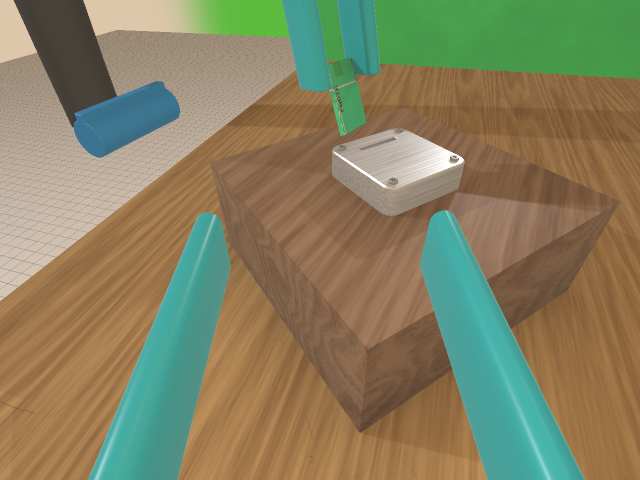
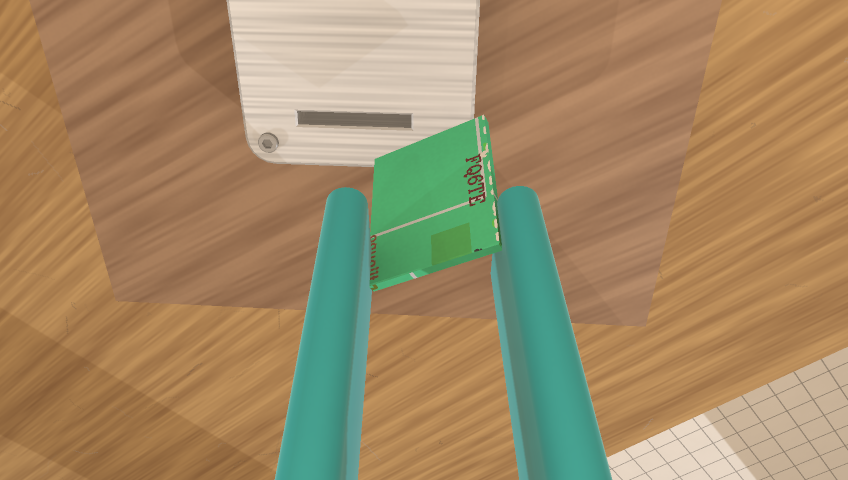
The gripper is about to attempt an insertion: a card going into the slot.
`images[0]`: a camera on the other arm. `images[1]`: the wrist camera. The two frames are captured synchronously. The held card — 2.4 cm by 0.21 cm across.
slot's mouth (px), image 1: (378,143)
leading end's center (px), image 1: (354,129)
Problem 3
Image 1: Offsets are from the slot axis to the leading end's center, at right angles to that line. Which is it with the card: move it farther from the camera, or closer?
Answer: Move it farther from the camera, 11.1 mm.
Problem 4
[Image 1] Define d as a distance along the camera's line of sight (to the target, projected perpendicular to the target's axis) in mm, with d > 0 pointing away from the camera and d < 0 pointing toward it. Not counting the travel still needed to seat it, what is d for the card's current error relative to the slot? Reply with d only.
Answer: -11.1
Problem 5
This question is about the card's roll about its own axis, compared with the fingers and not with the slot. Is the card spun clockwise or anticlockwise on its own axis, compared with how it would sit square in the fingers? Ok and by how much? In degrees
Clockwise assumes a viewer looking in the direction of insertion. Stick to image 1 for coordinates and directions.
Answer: anticlockwise, 27°
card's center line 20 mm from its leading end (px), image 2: (431,215)
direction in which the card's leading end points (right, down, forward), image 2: [-0.01, -0.76, 0.65]
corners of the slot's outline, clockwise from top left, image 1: (358,147), (394,136), (398,138), (361,150)
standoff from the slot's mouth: 12.2 mm
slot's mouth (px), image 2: (353,120)
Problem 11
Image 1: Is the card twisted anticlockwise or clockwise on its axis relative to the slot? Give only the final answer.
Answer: anticlockwise
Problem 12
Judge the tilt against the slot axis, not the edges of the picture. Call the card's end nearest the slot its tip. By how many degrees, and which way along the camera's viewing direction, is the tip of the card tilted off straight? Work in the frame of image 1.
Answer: 13° toward the camera
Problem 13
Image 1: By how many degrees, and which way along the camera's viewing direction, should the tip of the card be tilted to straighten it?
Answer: 13° away from the camera
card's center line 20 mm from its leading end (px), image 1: (344,87)
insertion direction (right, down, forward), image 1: [0.02, 0.76, 0.64]
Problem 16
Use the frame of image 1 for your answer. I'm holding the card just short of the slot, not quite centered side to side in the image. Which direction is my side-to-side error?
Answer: Leftward.
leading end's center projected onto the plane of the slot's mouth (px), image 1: (353,151)
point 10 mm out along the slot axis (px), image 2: (345,135)
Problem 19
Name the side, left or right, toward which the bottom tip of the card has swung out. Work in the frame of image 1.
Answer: right
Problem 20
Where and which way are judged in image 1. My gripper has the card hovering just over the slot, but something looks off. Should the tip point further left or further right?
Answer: Further left.
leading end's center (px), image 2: (429,140)
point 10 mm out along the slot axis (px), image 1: (380,125)
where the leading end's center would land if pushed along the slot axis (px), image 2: (433,120)
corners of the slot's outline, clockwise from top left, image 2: (296,111), (411,115), (411,128), (297,125)
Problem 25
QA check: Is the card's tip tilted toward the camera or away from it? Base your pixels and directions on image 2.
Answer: The tip is tilted 18° toward the camera.
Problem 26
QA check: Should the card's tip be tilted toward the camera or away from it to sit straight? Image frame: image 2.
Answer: The tip should be tilted 18° away from the camera.
